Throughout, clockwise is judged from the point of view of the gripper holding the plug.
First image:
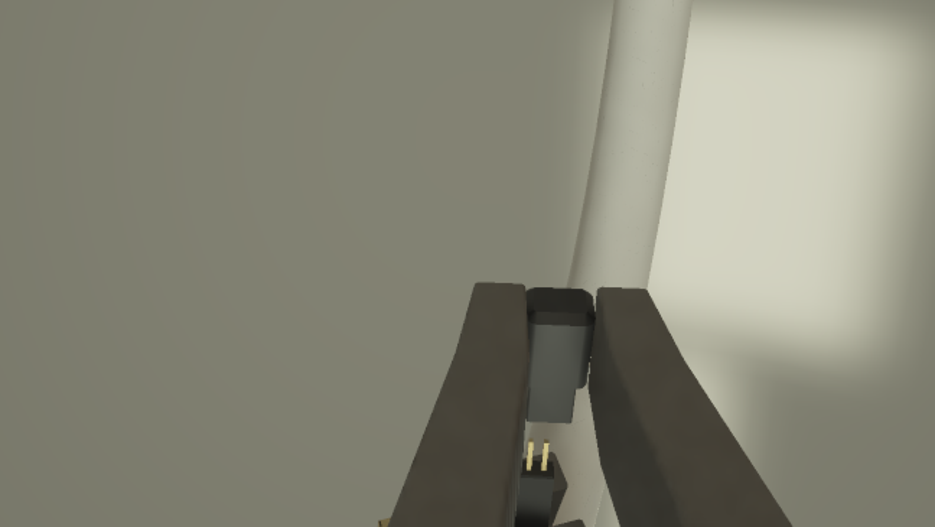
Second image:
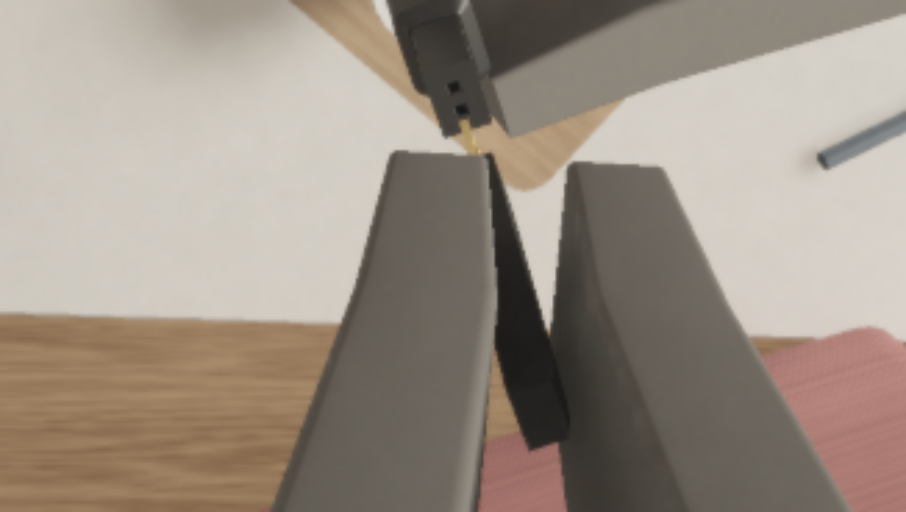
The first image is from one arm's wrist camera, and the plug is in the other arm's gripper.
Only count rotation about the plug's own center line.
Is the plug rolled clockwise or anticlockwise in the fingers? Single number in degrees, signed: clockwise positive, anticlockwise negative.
-21
